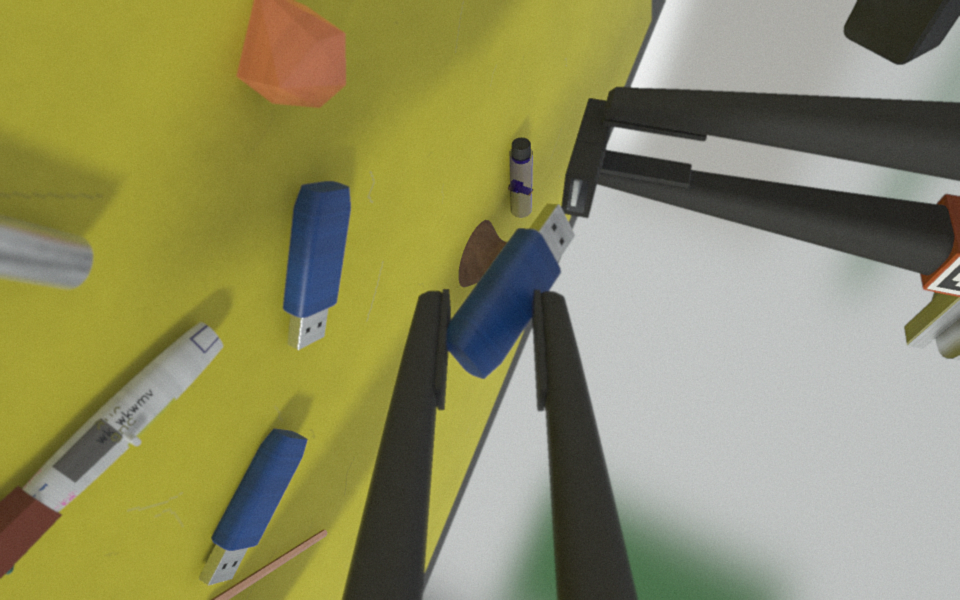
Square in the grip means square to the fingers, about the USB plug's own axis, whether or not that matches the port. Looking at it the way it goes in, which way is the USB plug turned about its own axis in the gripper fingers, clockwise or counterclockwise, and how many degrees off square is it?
33° counterclockwise

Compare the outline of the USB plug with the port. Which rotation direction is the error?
Counterclockwise

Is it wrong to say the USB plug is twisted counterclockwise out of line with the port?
No

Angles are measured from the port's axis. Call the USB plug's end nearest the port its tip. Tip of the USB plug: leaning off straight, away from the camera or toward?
Toward

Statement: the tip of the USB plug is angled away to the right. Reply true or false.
true

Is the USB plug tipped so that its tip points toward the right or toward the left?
Its tip points toward the right.

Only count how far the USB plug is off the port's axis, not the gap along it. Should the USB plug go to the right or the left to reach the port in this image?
The right

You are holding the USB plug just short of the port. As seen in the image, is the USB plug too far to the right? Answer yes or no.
No
